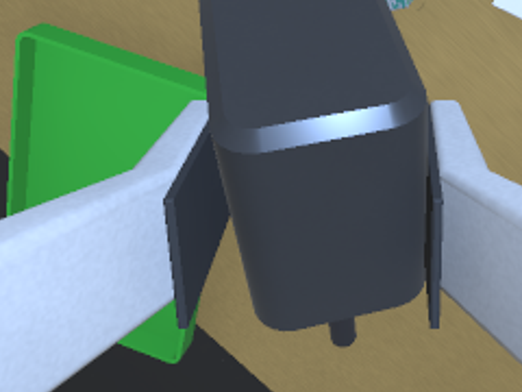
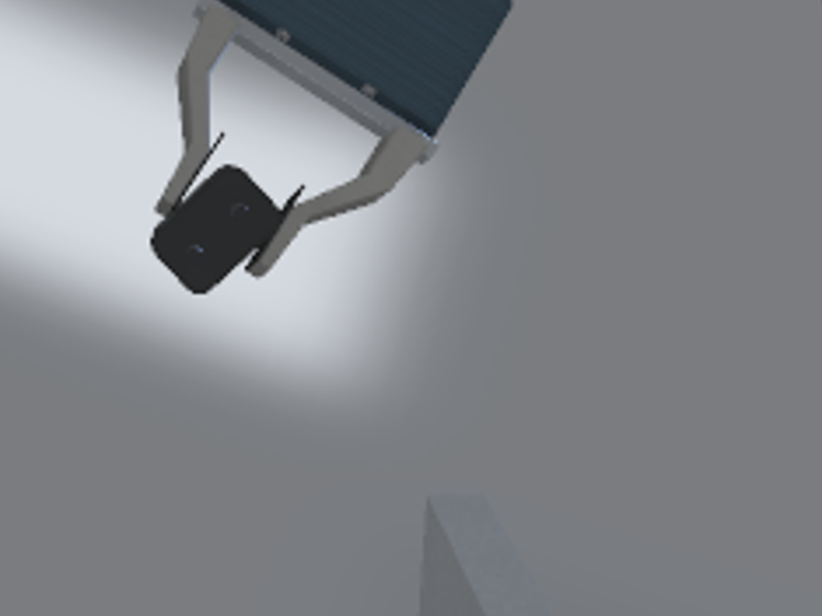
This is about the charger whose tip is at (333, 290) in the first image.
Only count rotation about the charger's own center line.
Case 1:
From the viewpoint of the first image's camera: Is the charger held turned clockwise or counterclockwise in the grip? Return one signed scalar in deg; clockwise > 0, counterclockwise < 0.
-14
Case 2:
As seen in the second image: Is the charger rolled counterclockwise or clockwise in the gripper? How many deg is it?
14 degrees clockwise
